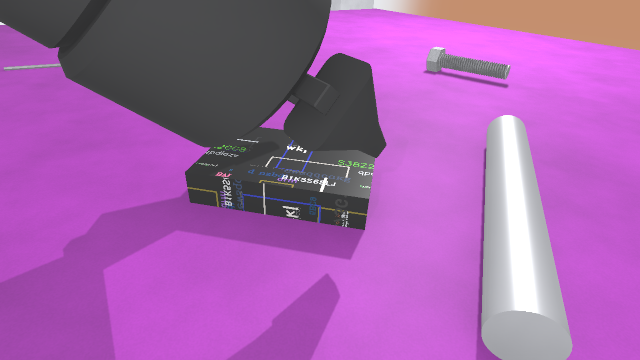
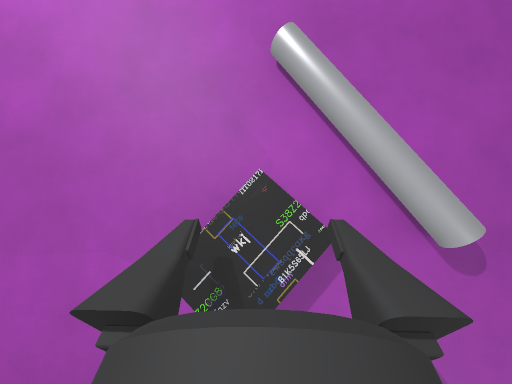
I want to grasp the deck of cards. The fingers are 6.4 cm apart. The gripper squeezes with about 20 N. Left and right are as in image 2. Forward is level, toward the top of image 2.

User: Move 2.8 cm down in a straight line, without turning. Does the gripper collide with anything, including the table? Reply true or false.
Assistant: true
